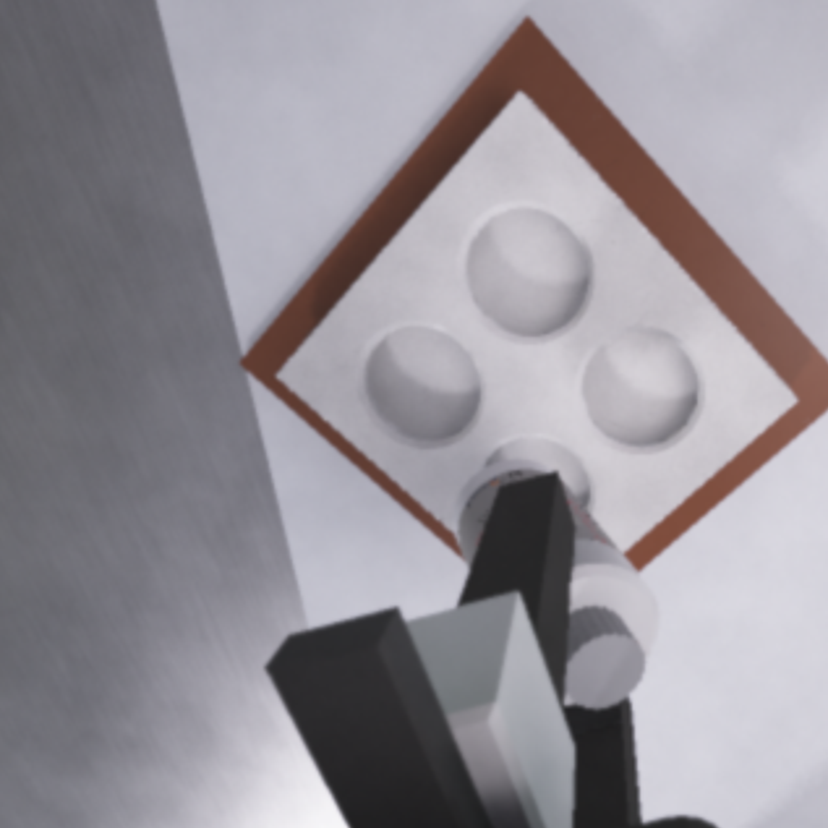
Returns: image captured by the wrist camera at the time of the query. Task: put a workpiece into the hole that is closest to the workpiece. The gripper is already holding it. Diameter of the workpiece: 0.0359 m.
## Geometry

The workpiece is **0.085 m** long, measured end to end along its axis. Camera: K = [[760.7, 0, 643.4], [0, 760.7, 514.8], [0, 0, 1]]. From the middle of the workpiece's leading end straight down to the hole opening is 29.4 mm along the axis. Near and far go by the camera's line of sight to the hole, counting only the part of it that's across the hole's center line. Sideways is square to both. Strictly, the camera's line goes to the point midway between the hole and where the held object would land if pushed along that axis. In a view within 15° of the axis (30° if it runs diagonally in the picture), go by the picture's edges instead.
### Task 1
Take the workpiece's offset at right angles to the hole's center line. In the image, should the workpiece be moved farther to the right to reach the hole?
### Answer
Yes
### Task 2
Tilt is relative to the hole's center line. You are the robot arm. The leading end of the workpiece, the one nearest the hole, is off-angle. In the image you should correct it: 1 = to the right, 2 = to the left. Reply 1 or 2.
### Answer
1
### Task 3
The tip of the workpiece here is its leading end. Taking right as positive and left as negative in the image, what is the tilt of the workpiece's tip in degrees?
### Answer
-22°
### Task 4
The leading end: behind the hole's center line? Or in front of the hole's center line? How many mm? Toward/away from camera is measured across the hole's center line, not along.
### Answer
3 mm in front
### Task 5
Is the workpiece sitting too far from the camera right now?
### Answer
No
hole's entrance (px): [533, 492]
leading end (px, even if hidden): [512, 513]
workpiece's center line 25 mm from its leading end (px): [533, 548]
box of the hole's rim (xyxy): [478, 438, 589, 543]
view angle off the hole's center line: 22°
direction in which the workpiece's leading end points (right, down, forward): [-0.37, -0.38, 0.85]
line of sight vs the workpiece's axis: 26°
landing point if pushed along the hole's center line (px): [528, 480]
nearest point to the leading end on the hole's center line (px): [518, 526]
